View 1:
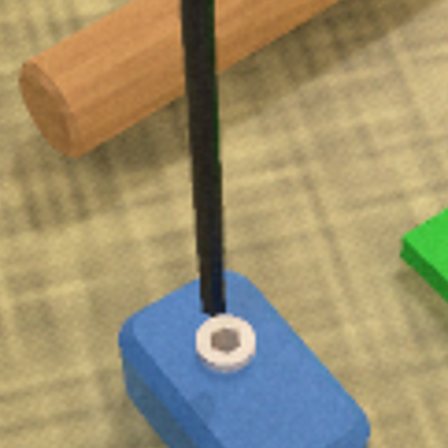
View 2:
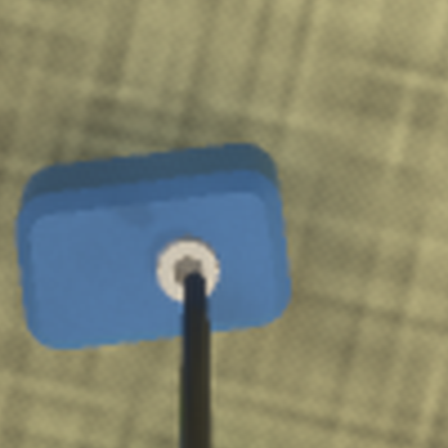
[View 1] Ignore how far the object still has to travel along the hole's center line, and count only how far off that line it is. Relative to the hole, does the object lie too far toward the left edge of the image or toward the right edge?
It lies too far toward the left edge.
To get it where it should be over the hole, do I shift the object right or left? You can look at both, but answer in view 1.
right
